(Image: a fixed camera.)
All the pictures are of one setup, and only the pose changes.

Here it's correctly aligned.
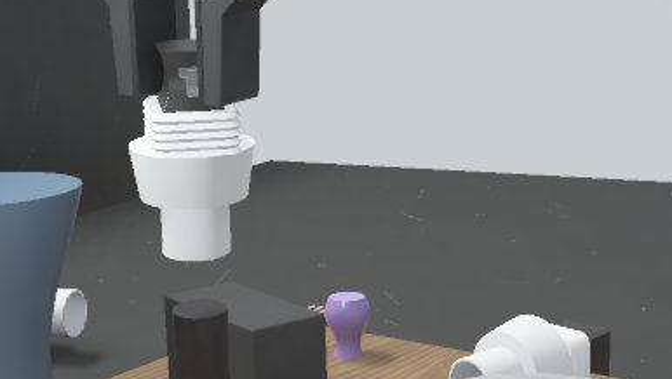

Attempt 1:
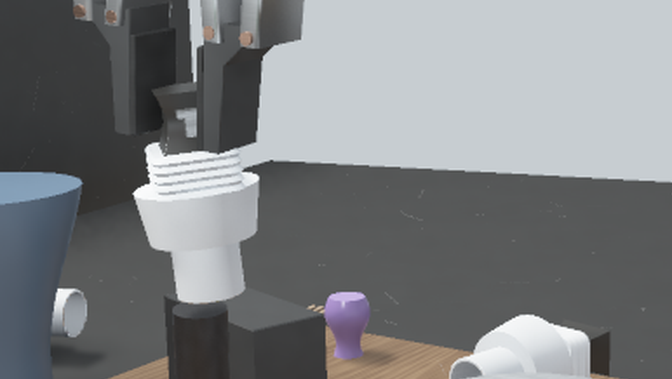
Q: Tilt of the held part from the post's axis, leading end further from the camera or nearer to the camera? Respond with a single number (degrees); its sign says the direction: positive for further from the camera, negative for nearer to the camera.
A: -4

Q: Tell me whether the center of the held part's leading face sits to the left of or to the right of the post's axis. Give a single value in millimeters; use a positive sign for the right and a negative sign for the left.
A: +4.6

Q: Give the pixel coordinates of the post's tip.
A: (199, 308)

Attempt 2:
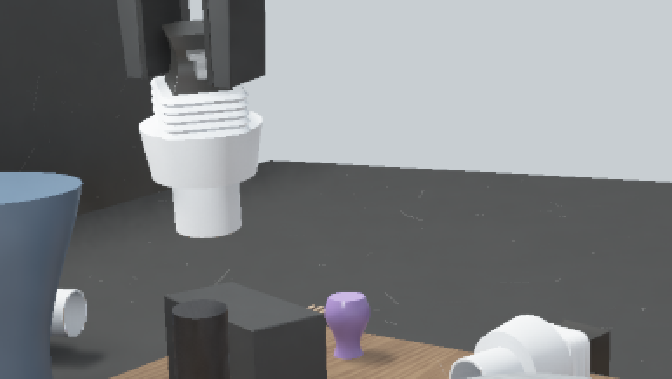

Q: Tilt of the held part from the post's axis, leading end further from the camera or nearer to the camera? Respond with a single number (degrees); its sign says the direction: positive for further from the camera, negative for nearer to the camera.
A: +3

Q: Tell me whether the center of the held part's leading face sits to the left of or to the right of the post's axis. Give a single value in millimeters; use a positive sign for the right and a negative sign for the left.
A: +4.8

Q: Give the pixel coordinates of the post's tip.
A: (199, 308)

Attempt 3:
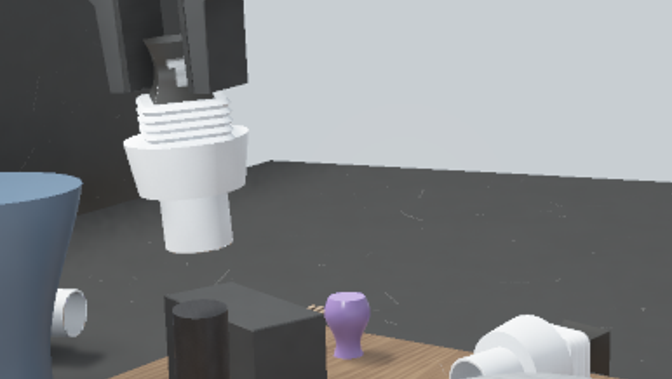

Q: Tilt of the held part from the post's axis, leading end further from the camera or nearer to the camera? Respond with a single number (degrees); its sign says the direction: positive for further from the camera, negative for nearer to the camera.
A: -3

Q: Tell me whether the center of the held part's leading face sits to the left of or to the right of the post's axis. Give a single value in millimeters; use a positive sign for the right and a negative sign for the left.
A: +1.0

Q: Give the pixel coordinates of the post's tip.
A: (199, 308)

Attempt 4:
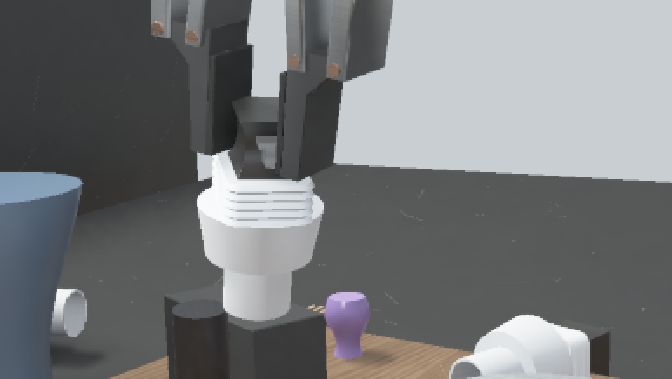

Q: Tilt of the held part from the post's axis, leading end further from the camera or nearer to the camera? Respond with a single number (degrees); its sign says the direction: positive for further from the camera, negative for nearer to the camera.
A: +6

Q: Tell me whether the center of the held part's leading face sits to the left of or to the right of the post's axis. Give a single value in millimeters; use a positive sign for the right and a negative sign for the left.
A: +20.8

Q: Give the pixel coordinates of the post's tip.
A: (199, 308)

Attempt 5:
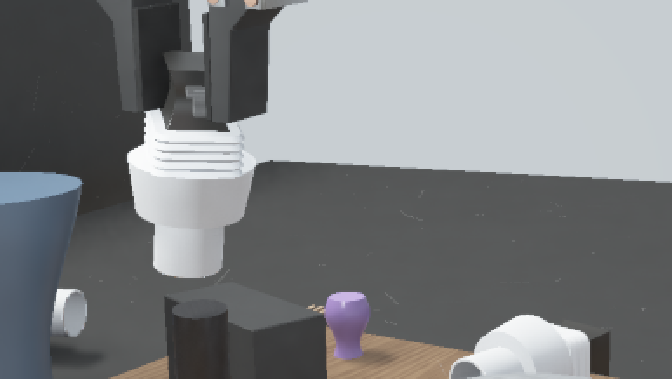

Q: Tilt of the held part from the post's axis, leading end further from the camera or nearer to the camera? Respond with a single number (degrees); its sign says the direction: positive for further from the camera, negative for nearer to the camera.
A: +4

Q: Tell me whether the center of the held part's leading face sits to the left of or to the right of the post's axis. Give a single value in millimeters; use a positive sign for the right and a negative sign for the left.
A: -3.6

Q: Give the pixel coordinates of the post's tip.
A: (199, 308)

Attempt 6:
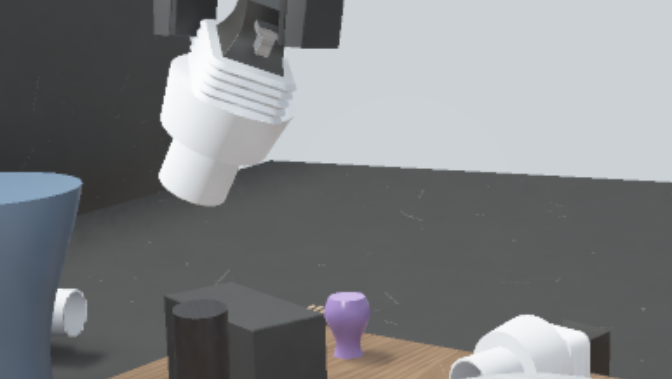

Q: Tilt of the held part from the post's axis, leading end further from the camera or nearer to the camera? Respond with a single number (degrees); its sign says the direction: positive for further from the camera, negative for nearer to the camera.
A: +13

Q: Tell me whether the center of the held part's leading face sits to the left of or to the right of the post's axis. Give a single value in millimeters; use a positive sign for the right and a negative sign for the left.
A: -0.7

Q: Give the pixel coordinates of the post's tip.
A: (199, 308)

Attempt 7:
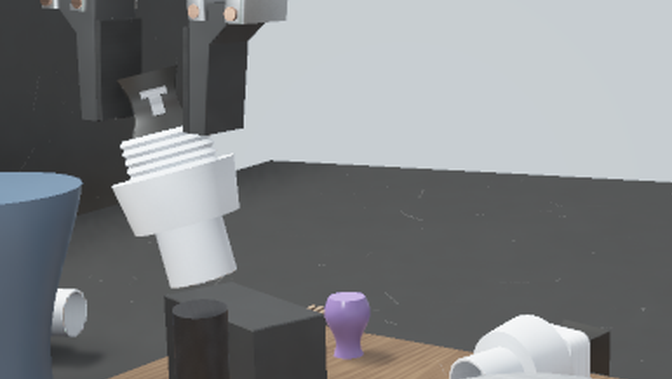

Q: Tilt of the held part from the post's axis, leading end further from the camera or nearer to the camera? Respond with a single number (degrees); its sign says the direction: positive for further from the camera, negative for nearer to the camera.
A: -12

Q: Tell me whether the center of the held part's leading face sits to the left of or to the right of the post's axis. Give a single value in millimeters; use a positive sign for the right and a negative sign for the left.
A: +2.0

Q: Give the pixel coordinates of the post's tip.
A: (199, 308)
